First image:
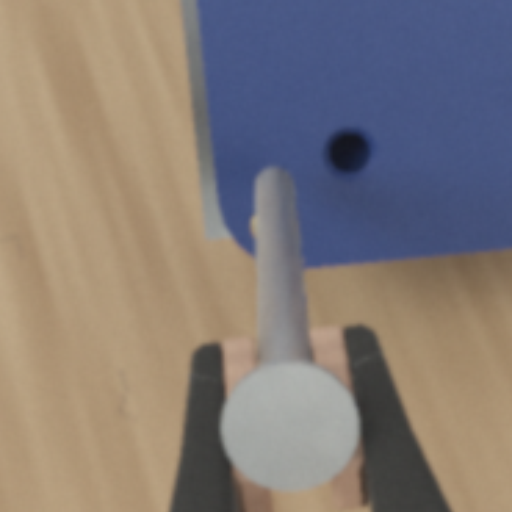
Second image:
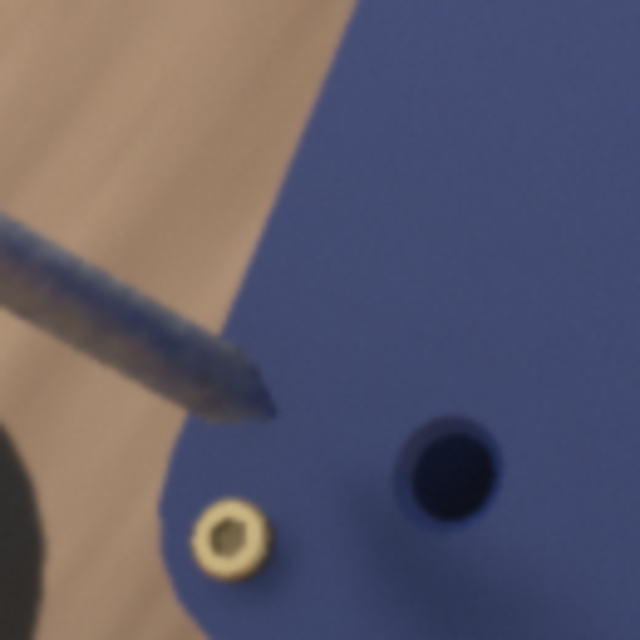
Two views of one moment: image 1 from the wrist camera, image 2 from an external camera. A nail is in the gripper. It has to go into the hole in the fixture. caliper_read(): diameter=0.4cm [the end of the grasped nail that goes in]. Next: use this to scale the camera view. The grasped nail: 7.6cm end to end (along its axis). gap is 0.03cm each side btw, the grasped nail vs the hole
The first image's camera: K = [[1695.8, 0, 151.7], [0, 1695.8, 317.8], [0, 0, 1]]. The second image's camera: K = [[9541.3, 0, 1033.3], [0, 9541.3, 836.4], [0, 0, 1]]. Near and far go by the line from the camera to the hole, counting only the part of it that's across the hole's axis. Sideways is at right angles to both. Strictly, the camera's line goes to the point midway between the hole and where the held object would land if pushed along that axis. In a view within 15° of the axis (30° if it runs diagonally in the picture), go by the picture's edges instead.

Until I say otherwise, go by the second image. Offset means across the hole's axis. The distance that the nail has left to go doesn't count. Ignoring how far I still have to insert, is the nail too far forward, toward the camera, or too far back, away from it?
It's too far back.
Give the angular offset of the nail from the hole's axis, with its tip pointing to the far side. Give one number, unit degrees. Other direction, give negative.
-1.1
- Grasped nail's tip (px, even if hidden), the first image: (273, 173)
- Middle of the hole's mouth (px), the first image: (350, 154)
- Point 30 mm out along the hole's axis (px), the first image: (375, 220)
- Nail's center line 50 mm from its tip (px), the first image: (282, 309)
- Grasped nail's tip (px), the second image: (272, 413)
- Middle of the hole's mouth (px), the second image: (448, 474)
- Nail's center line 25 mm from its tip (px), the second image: (53, 289)
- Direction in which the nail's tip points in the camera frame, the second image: [0.34, 0.20, 0.92]
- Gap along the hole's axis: 3.7 mm
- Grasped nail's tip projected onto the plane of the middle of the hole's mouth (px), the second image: (302, 430)
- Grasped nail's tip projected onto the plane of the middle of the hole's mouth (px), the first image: (272, 166)
